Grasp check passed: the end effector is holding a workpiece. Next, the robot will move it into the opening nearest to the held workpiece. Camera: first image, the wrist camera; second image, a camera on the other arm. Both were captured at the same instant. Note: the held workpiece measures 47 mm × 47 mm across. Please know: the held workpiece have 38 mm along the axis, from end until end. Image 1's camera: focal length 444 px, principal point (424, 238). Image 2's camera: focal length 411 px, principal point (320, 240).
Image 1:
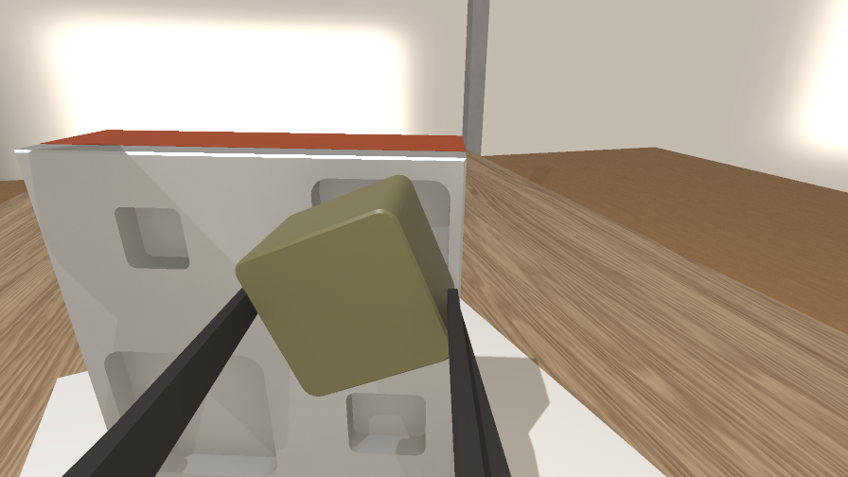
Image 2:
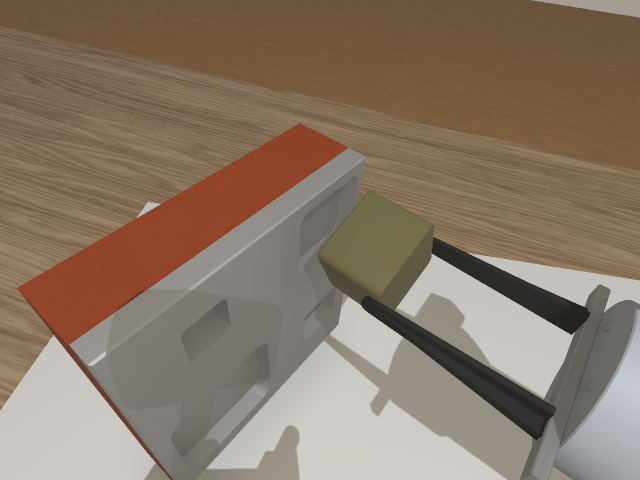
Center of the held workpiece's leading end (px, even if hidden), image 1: (371, 256)
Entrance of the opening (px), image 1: (381, 244)
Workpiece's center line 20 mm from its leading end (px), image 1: (359, 282)
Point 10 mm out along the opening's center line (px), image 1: (377, 255)
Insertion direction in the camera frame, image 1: [0.04, -0.37, 0.93]
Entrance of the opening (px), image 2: (328, 228)
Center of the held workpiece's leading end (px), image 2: (350, 240)
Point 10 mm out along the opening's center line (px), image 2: (342, 236)
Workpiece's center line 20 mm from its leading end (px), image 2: (379, 258)
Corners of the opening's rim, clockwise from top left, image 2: (300, 218), (359, 172), (349, 235), (298, 281)
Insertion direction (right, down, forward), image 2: [-0.78, -0.48, 0.40]
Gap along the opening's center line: 16.6 mm
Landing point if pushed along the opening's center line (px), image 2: (327, 226)
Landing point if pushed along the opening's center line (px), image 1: (377, 238)
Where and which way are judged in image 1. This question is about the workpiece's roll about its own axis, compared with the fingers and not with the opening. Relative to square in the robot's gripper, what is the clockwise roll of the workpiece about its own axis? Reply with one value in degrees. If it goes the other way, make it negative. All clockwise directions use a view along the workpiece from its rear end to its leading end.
-23
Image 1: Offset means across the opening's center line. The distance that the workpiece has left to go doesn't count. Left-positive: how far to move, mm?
-2.2 mm
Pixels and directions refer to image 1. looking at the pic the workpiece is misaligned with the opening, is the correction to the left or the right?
to the right
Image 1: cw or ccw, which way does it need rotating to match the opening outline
cw
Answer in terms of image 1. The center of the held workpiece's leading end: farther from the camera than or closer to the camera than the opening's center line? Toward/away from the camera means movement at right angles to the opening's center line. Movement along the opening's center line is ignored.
Closer
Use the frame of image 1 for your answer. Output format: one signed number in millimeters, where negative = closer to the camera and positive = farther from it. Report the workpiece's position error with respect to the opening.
-2.0
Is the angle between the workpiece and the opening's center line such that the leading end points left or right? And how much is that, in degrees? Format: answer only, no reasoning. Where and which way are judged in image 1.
2 degrees right
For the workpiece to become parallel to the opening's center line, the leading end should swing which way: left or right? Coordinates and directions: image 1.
Left
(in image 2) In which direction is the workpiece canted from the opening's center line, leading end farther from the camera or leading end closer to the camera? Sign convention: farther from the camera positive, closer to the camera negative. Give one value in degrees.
1
